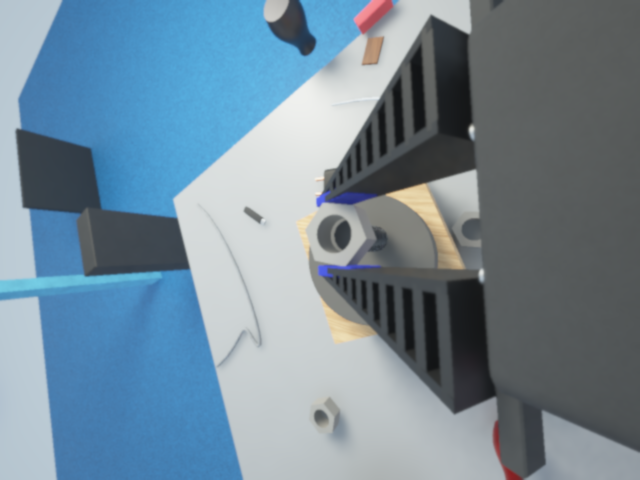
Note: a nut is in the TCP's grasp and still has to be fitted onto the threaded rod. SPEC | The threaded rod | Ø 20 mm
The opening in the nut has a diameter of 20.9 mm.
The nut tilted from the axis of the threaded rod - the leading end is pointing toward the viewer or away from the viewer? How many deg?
0 degrees
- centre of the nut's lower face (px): [346, 235]
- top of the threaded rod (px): [348, 235]
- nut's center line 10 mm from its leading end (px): [339, 234]
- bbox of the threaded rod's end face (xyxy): [334, 220, 362, 250]
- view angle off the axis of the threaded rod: 23 degrees
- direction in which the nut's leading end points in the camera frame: [0.50, 0.03, 0.87]
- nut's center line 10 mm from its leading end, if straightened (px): [339, 234]
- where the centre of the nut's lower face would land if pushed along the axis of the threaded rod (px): [347, 235]
